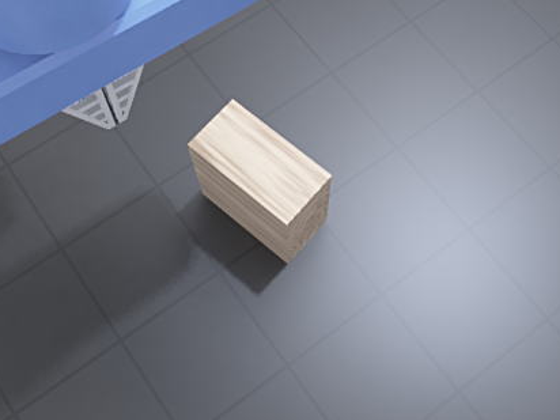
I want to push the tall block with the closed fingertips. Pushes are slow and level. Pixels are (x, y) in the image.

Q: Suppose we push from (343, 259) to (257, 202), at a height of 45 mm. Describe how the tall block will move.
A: It slides, and turns clockwise by about 20° (seen from above).
